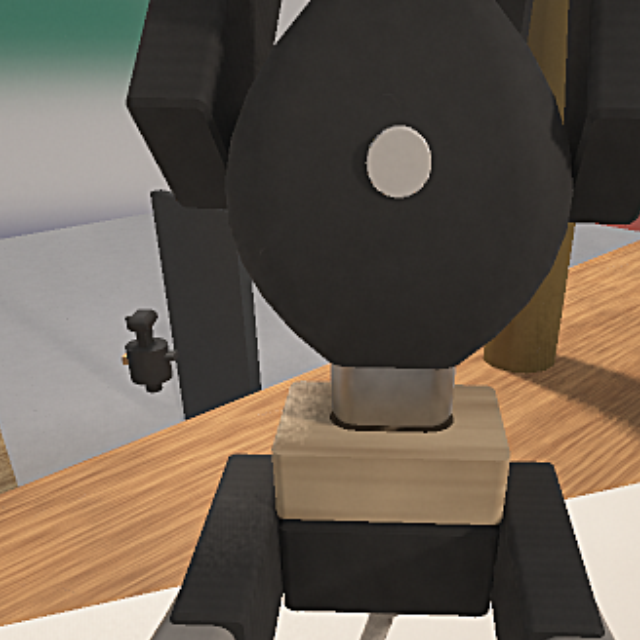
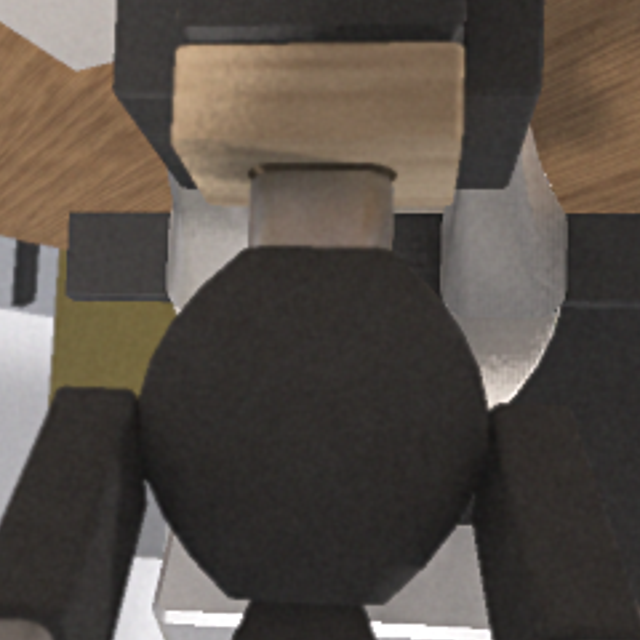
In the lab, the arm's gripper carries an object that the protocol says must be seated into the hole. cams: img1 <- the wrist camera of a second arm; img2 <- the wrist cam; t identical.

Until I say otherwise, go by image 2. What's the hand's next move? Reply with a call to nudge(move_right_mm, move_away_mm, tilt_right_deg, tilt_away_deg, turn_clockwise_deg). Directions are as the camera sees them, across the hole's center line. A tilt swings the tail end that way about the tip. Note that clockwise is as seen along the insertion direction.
nudge(0.0, -0.1, 0, 0, 0)
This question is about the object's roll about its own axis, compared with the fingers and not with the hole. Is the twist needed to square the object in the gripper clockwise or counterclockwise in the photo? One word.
clockwise
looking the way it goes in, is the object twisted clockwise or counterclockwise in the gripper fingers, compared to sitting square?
counterclockwise
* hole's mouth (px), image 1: (391, 417)
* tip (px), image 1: (391, 413)
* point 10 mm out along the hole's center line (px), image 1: (394, 334)
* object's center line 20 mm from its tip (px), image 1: (396, 233)
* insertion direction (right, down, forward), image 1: [-0.01, 0.83, 0.56]
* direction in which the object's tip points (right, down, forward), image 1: [-0.01, 0.83, 0.56]
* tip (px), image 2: (321, 181)
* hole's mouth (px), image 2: (322, 175)
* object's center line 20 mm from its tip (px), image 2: (314, 390)
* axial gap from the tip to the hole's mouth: 0.6 mm
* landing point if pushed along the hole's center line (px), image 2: (322, 175)
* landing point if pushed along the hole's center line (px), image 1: (391, 417)
